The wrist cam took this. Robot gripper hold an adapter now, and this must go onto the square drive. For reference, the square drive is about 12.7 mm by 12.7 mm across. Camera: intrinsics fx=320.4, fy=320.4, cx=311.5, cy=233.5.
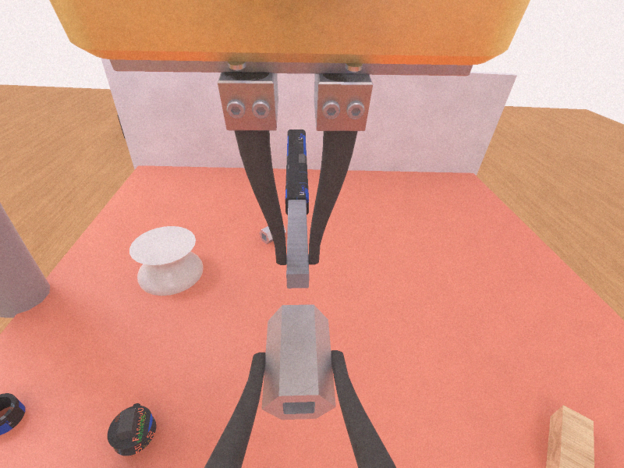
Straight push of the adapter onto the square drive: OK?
Yes. It's lined up and straight, so push it straight on.
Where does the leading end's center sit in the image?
[298, 319]
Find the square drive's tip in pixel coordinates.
[297, 281]
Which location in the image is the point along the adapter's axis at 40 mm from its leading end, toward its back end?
[298, 403]
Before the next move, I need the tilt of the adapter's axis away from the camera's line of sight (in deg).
58°
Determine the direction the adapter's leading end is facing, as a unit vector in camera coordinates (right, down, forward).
[-0.04, -0.68, 0.74]
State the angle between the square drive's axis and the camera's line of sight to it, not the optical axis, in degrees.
51°
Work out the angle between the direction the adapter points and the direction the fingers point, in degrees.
29°
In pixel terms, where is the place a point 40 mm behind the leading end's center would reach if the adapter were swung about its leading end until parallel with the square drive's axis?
[298, 403]
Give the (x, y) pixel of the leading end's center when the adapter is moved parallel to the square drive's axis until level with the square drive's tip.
[297, 281]
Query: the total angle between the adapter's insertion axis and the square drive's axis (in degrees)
0°
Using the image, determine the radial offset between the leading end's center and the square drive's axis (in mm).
0.0 mm
